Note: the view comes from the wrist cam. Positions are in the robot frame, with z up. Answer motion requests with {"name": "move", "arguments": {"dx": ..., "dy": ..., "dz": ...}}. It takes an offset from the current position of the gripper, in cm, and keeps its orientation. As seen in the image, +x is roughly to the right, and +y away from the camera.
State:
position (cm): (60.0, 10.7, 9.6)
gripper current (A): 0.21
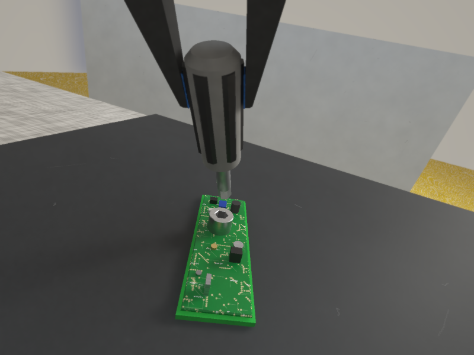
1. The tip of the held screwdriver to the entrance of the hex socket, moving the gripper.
{"name": "move", "arguments": {"dx": 0.0, "dy": -0.5, "dz": -1.3}}
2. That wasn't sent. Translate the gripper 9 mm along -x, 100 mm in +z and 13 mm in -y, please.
{"name": "move", "arguments": {"dx": -0.9, "dy": -1.3, "dz": 10.0}}
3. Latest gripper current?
0.21 A
